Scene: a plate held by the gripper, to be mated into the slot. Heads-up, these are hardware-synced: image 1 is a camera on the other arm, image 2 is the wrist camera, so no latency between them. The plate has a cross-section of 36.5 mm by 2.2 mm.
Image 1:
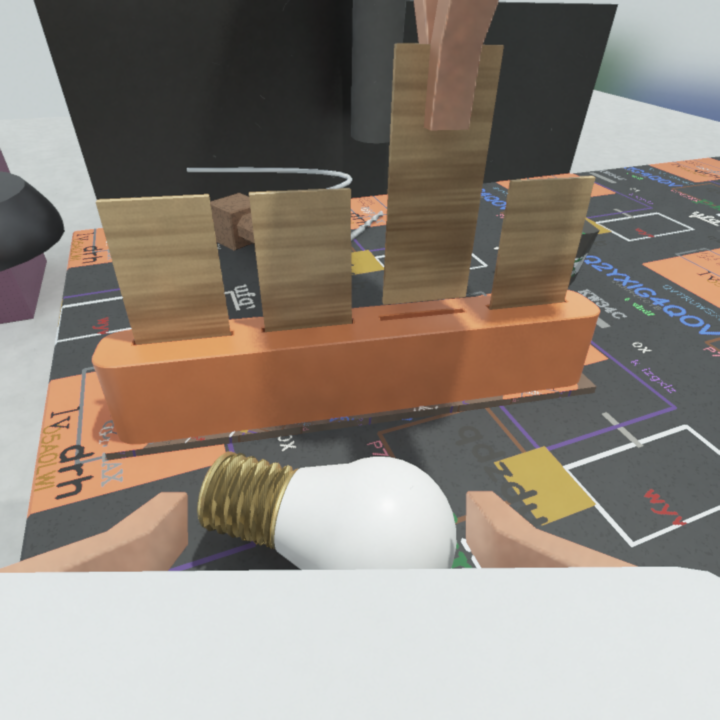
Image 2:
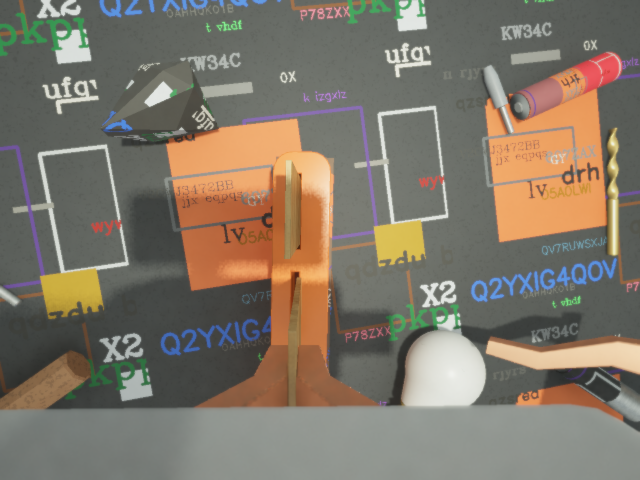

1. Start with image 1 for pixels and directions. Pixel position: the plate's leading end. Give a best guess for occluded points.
(424, 299)
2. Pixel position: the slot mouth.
(422, 313)
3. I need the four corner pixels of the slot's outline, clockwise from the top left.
(378, 315), (462, 307), (465, 311), (381, 320)
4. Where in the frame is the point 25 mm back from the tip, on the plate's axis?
(430, 243)
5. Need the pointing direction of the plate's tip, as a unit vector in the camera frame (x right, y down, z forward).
[-0.02, 0.83, 0.56]
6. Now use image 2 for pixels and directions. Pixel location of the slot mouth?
(294, 308)
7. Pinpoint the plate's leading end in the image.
(299, 313)
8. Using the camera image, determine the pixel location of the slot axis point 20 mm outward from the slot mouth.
(292, 318)
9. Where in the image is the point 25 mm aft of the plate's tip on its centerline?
(297, 328)
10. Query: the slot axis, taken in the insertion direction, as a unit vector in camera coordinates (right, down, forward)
[0.00, -0.06, 1.00]
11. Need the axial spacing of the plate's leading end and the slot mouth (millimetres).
8.0
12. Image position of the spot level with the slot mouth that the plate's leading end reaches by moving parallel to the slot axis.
(299, 309)
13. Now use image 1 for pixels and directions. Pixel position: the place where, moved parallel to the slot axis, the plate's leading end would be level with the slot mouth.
(423, 316)
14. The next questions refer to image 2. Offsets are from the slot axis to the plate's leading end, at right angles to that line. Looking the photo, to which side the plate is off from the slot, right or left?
Right
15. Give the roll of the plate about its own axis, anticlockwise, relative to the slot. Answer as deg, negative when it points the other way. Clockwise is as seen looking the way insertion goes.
+0.8
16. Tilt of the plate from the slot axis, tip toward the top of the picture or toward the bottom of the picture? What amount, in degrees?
0.4° down
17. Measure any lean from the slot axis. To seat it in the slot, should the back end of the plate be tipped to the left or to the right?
left
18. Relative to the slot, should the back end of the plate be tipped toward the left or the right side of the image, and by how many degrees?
Toward the left side, 1.7 degrees
